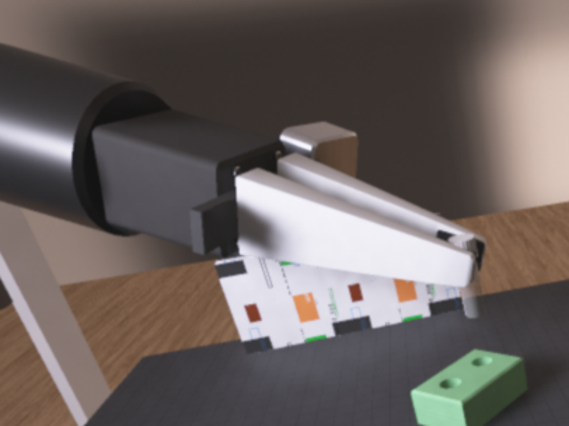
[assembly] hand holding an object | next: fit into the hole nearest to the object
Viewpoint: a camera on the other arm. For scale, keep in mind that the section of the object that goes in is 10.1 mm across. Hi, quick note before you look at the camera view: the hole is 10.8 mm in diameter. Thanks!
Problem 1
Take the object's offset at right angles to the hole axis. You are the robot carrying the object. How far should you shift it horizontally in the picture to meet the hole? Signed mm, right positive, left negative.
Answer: -1 mm
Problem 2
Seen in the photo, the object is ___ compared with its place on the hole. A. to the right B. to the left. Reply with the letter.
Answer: A
